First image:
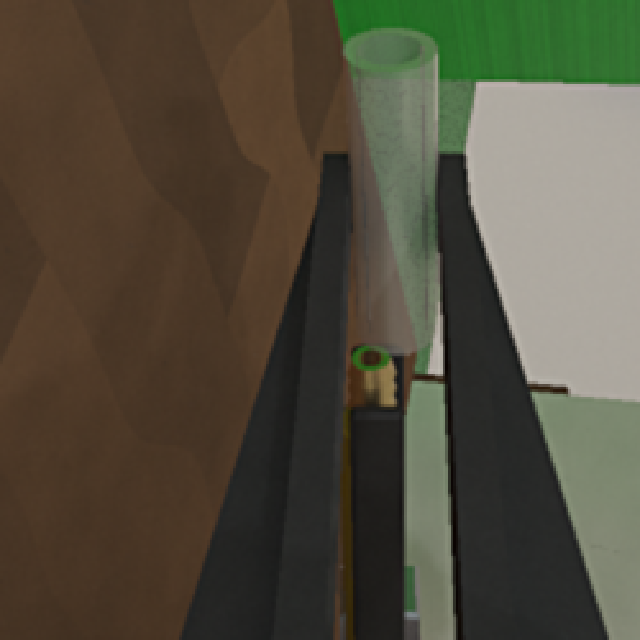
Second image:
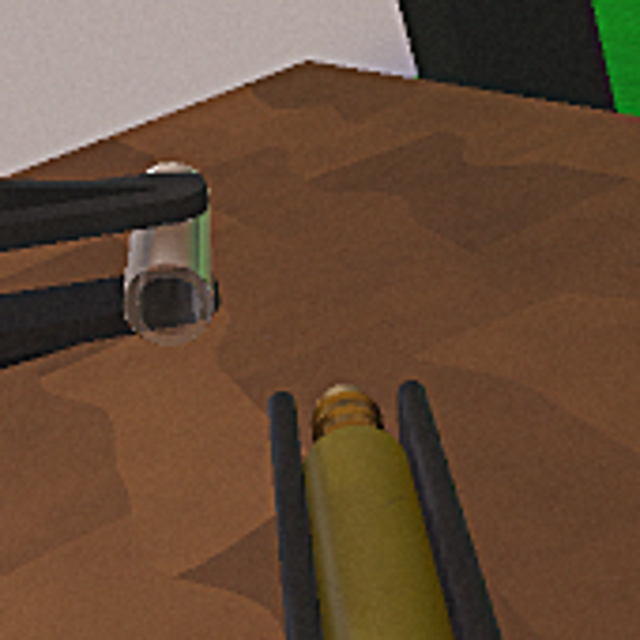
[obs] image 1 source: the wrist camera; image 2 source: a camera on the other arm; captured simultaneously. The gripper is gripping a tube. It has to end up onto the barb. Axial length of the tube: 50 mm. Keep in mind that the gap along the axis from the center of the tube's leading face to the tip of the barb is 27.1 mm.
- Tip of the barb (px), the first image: (371, 357)
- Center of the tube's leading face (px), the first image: (397, 326)
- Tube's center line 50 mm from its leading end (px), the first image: (390, 51)
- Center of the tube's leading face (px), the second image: (168, 305)
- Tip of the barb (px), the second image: (344, 409)
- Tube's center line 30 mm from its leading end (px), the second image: (171, 236)
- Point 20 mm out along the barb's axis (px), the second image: (331, 342)
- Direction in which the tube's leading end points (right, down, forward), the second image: [0.03, 0.41, -0.91]
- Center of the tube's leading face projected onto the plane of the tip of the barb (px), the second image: (162, 392)
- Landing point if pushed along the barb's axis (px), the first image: (397, 453)
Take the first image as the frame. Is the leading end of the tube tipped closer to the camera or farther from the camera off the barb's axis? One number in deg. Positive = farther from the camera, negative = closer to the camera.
1
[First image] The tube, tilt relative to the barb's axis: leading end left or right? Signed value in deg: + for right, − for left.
1
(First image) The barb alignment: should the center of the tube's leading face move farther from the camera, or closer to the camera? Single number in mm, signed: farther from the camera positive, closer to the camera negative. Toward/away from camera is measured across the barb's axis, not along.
23.3
